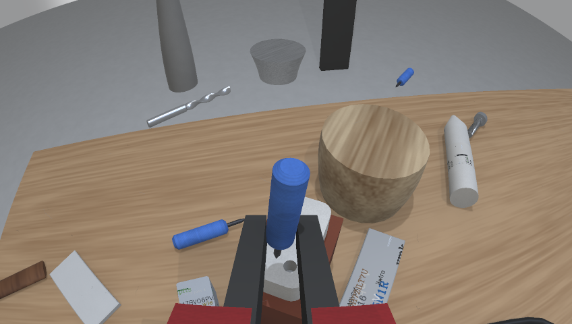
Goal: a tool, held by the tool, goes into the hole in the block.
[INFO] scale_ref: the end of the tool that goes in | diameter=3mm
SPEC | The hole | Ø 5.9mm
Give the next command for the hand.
Swing the tool's top 5° to the left, pivoting on its leading end. Shift the tool 5.9 mm to the right. Then slide it straight in.
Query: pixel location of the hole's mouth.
[290, 266]
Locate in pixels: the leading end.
[276, 258]
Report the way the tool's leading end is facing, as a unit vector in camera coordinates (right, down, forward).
[-0.09, 0.70, 0.71]
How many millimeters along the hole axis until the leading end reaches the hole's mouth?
7.6 mm
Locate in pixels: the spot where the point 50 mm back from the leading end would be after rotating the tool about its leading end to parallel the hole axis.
[274, 179]
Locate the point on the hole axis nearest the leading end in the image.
[290, 258]
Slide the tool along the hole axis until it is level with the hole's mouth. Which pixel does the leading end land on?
[276, 266]
